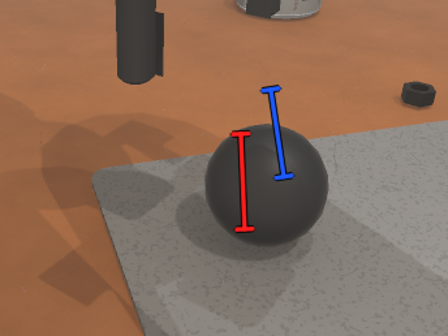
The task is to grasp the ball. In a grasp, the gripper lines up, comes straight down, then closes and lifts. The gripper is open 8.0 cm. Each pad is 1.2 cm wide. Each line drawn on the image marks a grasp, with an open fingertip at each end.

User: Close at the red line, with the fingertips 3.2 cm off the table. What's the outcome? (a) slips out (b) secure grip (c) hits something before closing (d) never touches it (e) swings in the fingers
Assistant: b
